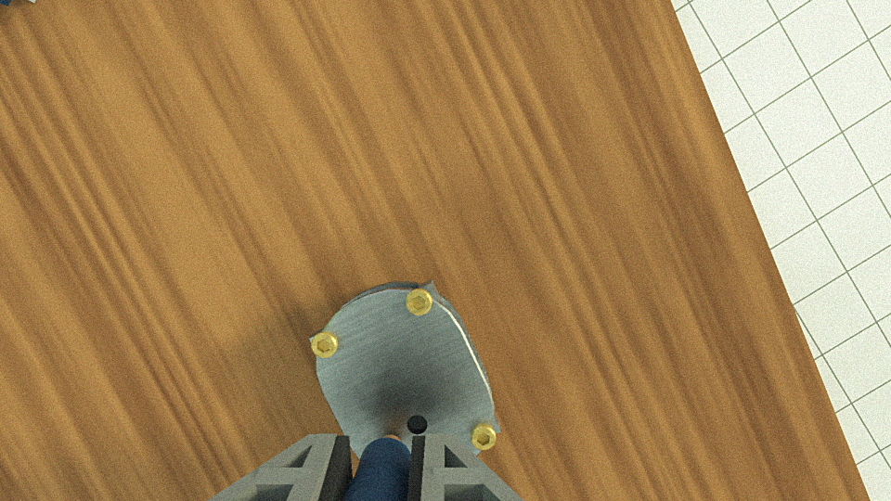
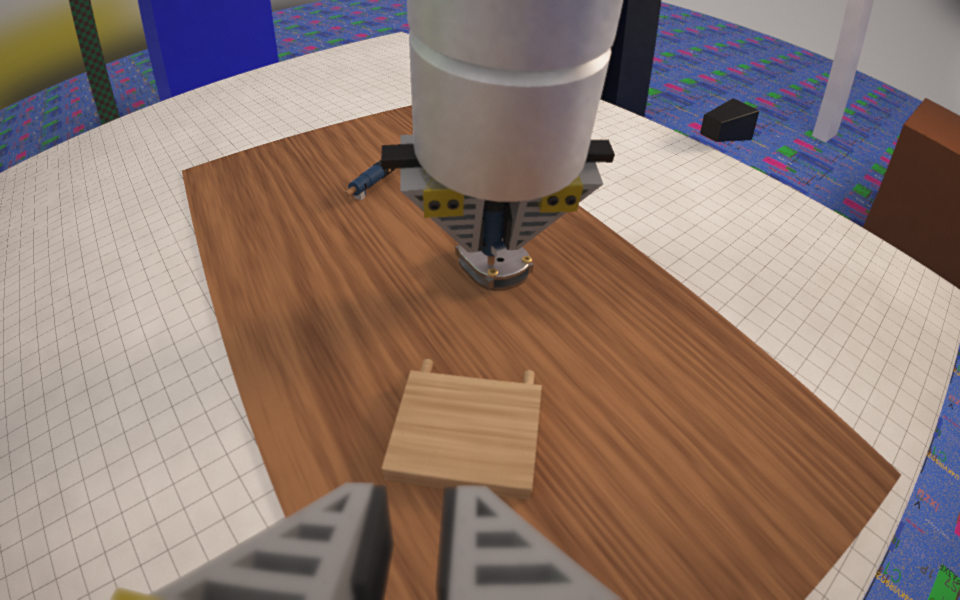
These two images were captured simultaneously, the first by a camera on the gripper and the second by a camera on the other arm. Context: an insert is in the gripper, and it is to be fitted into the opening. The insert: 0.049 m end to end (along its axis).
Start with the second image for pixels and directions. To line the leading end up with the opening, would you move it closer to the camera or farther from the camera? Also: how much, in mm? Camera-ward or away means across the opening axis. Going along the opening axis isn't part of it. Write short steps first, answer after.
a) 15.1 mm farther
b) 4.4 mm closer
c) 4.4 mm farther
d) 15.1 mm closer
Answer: The second image: leading end at (491, 262), opening at (500, 259)
The first image: leading end at (390, 443), opening at (417, 424)
Let g be the gap along the axis, d the offset away from the second image's camera, and s the offset to the right in the second image
s ≈ -4.9 mm
In the second image it looks -1.9 mm out along the axis: 0.79 g + 0.61 d + 0.01 s = -1.9
In the first image it looks 4.4 mm out along the axis: 0.43 g - 0.9 d + 0.01 s = 4.4
Solving: g = 1.1 mm, d = -4.4 mm
So: c
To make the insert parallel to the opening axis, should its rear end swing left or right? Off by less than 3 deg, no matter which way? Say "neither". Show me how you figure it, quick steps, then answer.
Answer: Leading end at (491, 262)
30 mm back along its center line: (492, 214)
If it were straight, that would be at (492, 215)
The difference has a component of 0.5 px right
At about 2.02 px/mm, that's 0.5 / 2.02 = 0.2 mm
Its rear end leans asin(0.2 / 30) = 0° that way
So: neither
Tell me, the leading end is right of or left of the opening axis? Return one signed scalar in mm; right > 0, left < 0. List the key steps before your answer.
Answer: Leading end at (491, 262), opening at (500, 259)
Gap along the axis ≈ 1.1 mm
Pushed straight in, it lands at (491, 264)
Its miss has a component of 9.1 px left
Scale that way ≈ 1.88 px/mm
Offset = 9.1 / 1.88 = 4.8 mm
So: -4.8
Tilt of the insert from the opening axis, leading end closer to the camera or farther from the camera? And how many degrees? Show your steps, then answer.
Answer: If it were straight, the insert would be seen about 52° from end-on
It's seen about 53° from end-on
Its rear end leans 53 - 52 = 1° farther from the camera, so its leading end points closer to the camera
So: closer, 1 deg
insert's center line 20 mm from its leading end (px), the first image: (378, 498)
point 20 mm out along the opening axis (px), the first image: (409, 477)
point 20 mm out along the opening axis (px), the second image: (501, 228)
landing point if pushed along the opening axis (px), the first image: (391, 441)
